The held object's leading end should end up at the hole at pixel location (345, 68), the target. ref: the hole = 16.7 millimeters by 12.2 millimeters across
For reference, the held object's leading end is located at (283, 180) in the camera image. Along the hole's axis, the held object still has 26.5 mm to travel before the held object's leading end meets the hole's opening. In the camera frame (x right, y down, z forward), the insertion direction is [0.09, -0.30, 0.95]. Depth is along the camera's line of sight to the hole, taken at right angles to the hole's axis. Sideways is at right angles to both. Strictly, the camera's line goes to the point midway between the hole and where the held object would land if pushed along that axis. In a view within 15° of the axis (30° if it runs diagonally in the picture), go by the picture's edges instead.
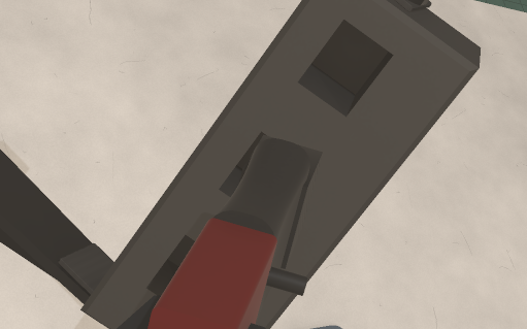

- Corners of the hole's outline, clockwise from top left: (343, 19), (393, 55), (346, 116), (297, 82)
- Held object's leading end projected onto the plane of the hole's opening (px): (309, 128)
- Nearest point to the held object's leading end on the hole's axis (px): (323, 113)
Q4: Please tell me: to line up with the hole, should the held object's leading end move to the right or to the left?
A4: Right
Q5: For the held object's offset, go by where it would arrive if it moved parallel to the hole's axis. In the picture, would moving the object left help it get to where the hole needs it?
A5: No
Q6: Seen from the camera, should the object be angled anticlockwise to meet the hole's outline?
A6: No
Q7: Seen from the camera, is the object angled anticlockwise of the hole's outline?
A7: Yes
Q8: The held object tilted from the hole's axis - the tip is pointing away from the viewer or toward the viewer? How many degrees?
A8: 2 degrees away
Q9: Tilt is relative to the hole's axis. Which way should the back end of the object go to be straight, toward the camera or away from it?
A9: Away from the camera, by 2°.
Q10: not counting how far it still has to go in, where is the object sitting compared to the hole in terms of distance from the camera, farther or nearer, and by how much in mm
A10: farther, 15 mm
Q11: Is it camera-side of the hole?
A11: No.
